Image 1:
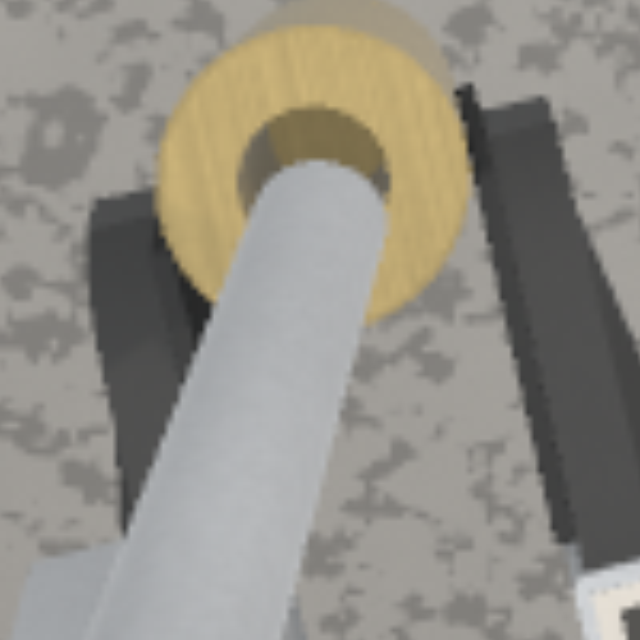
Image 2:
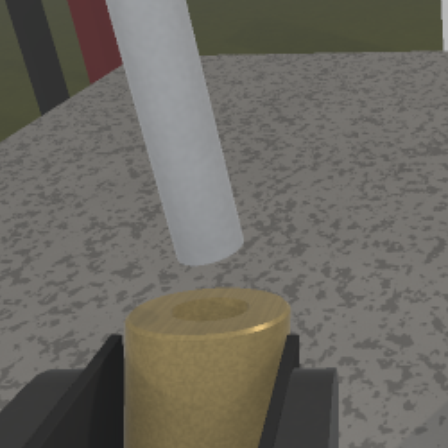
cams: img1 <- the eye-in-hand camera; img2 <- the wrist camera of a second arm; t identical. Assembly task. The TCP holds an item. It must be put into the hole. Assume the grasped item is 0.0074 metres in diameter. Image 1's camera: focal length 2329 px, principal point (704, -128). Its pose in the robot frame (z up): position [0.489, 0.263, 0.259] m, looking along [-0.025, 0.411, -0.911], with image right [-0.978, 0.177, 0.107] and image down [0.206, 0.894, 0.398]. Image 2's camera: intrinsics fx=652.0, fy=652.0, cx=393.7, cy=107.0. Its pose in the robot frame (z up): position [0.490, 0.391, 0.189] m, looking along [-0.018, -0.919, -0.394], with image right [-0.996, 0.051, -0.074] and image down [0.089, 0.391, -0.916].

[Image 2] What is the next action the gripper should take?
Swing the item's back end 13.2° right and 13.4° away from the camera, pivoting on its leading end. Move the item 1.5 mm away from the camera. Then slide it straight in.
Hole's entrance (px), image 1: (313, 181)
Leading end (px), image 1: (319, 222)
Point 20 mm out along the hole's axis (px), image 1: (295, 232)
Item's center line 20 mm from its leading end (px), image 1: (258, 411)
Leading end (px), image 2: (210, 248)
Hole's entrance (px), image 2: (210, 308)
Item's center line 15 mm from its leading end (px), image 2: (178, 122)
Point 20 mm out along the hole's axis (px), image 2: (211, 133)
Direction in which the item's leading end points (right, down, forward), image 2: [0.15, 0.95, 0.28]
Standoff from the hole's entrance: 7.2 mm
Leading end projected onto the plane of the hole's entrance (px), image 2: (210, 312)
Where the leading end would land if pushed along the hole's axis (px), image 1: (324, 204)
